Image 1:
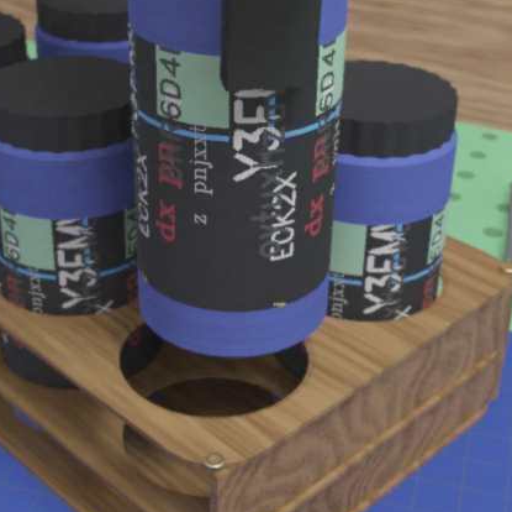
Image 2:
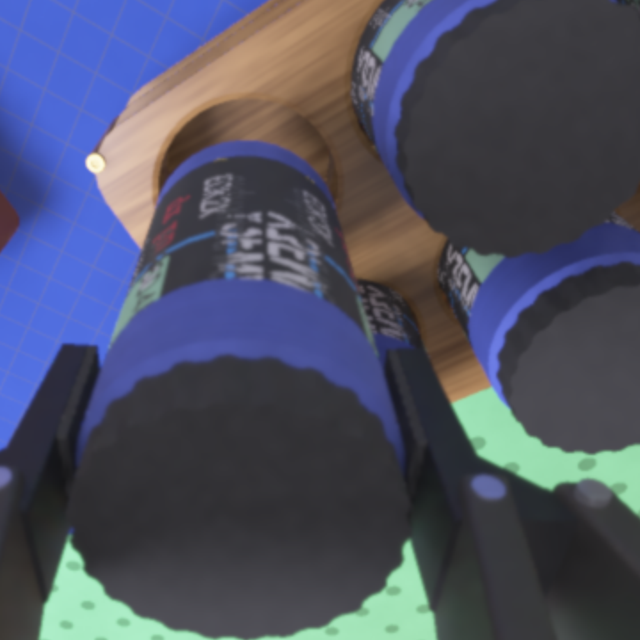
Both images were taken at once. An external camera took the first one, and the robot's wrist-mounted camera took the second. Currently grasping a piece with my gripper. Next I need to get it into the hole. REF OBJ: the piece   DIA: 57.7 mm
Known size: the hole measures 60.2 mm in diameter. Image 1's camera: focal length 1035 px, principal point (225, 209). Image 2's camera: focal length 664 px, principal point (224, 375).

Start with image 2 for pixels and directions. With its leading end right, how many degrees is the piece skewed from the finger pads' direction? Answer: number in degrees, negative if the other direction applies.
0.3

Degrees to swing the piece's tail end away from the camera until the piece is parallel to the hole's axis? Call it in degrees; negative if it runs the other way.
0.2

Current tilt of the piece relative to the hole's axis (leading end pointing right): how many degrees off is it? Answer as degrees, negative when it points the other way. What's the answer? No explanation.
0.2

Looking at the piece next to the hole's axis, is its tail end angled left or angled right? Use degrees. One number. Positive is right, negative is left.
-0.2

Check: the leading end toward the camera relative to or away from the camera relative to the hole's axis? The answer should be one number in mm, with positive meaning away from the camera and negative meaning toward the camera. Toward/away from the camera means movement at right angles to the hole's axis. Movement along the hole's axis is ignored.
5.8

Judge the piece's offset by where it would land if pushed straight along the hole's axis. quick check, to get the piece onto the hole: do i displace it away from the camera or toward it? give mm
toward the camera, 5.8 mm
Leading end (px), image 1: (233, 305)
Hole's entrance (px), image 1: (214, 353)
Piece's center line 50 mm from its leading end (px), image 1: (235, 159)
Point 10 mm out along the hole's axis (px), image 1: (214, 327)
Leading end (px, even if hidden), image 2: (244, 231)
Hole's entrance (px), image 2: (247, 194)
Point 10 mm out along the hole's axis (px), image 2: (247, 205)
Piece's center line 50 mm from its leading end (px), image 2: (243, 308)
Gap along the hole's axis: 17.8 mm
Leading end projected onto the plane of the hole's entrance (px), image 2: (245, 211)
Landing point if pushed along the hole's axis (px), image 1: (232, 352)

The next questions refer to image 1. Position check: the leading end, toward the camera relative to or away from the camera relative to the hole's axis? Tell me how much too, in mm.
Away, 0.7 mm

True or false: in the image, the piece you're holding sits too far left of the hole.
False

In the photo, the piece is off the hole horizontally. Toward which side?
The right side
